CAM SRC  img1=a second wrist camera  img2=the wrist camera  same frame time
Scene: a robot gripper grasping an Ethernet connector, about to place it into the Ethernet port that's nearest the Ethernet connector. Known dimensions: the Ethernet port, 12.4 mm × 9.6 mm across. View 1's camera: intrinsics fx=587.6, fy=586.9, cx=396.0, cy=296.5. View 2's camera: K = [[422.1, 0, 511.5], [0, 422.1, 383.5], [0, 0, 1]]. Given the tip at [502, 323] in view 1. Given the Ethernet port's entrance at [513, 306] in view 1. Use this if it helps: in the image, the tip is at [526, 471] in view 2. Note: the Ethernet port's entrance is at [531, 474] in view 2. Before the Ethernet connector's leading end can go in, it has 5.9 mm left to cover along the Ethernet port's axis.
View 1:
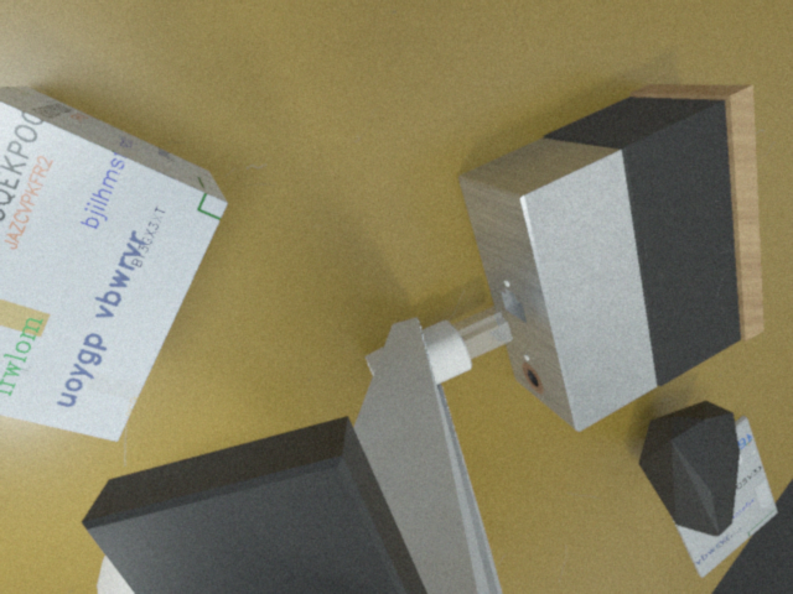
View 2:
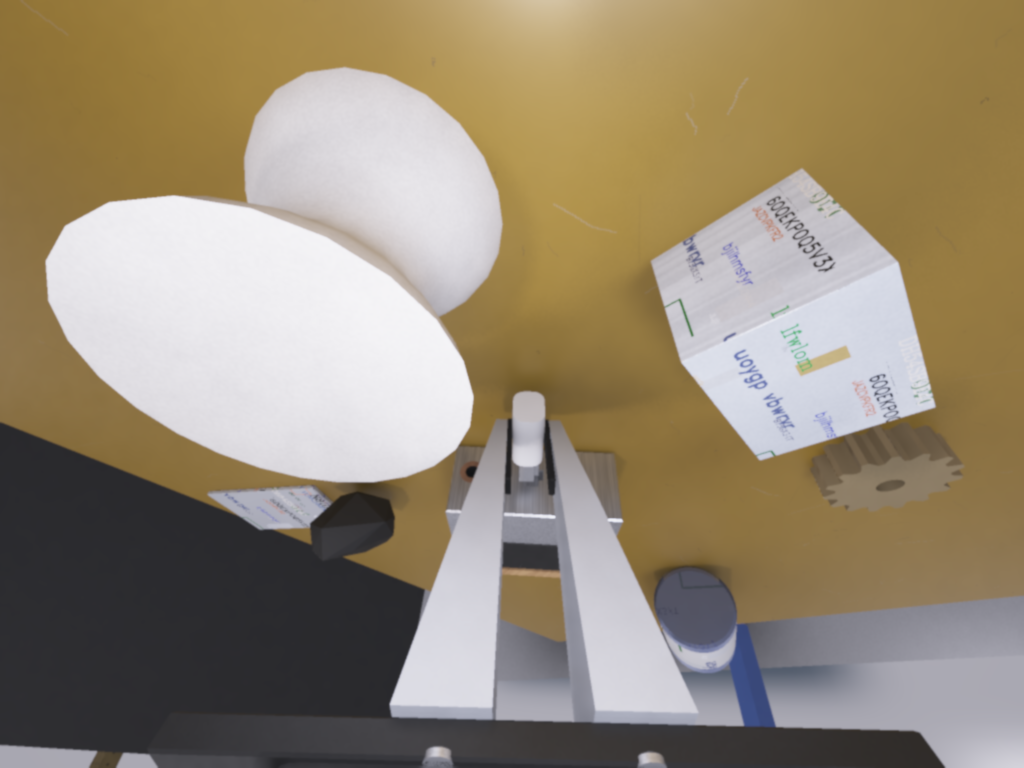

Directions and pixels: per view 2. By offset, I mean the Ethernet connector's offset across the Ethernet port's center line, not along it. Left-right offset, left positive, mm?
2 mm
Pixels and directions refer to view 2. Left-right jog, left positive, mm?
-2 mm
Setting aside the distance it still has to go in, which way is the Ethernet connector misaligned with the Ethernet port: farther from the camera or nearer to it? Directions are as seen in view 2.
Nearer
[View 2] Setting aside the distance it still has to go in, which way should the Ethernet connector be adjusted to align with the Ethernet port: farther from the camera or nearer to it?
Farther
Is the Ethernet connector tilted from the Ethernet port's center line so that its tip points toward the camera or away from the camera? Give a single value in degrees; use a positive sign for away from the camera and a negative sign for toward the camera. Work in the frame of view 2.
-5.8
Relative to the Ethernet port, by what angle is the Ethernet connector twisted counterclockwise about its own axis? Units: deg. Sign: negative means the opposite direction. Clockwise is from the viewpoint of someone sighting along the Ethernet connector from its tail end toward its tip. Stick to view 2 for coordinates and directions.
2.2
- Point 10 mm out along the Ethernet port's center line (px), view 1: [486, 320]
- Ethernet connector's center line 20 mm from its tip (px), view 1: [444, 349]
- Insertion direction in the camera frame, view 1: [0.88, -0.43, 0.20]
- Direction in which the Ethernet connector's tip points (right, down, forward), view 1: [0.91, -0.40, 0.11]
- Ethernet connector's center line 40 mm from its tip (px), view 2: [528, 411]
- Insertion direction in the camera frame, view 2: [0.00, 0.67, 0.74]
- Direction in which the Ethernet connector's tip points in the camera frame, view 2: [0.00, 0.74, 0.67]
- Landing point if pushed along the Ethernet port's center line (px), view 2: [526, 477]
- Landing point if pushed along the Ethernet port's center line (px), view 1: [518, 315]
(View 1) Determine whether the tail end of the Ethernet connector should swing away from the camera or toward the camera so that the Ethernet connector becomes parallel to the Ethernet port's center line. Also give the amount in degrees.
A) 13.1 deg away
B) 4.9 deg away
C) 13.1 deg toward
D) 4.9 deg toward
D
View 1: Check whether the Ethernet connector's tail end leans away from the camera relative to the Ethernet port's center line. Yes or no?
Yes
